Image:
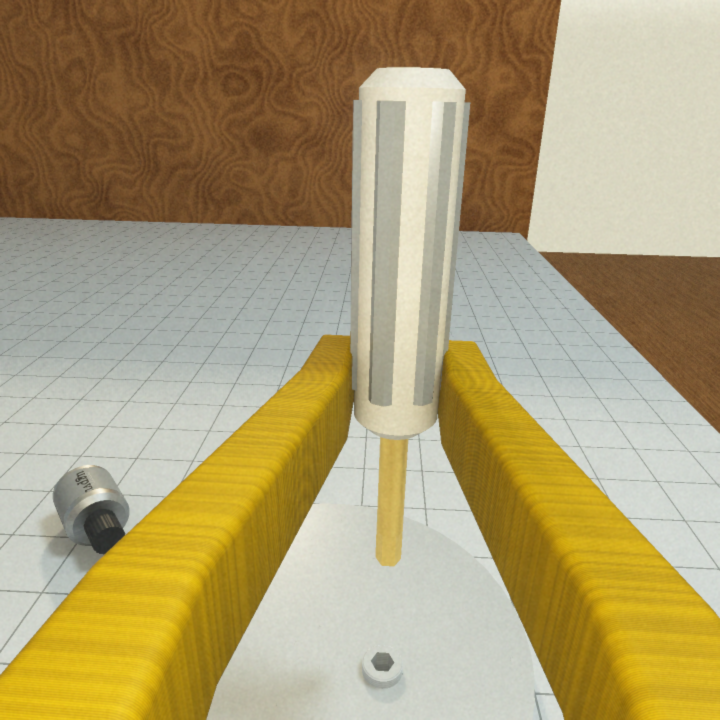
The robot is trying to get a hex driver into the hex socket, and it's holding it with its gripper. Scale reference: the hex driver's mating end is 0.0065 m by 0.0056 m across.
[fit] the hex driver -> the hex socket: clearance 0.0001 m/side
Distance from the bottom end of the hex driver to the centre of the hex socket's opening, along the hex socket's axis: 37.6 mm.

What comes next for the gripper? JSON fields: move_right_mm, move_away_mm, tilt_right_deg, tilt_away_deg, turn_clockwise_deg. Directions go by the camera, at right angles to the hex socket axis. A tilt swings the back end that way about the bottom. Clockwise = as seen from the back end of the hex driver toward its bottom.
{"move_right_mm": 0.0, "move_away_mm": 0.0, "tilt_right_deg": 0, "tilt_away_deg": 0, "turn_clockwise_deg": 0}

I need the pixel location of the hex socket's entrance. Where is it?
(382, 661)

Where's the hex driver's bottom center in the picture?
(388, 559)

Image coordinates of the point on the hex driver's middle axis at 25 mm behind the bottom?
(392, 477)

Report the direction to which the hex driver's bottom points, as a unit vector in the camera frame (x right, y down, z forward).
[-0.02, 0.91, 0.41]

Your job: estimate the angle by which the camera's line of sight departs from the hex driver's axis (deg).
46

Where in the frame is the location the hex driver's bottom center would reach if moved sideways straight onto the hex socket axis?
(388, 559)

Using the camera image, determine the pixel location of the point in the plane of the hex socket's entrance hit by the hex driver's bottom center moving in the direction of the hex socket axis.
(382, 661)
